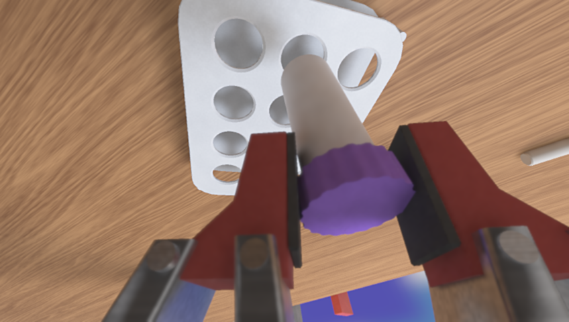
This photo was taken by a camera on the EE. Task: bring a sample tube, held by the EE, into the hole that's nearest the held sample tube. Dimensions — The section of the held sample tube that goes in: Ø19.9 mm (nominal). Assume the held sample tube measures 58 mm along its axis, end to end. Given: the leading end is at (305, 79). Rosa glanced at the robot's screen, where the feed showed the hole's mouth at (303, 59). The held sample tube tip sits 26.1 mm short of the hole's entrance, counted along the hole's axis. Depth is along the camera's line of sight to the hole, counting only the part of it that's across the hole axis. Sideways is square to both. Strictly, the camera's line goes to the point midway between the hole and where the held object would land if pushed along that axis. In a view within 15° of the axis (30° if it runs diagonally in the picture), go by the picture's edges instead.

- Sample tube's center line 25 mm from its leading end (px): (320, 118)
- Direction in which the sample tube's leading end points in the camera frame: [-0.13, -0.74, 0.66]
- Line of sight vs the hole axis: 26°
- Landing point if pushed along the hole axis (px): (294, 52)
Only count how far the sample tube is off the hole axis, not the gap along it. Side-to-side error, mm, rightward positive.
-2 mm
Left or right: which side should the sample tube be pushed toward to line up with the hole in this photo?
right
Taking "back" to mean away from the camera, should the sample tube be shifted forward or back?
back
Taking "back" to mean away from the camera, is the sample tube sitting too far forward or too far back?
too far forward
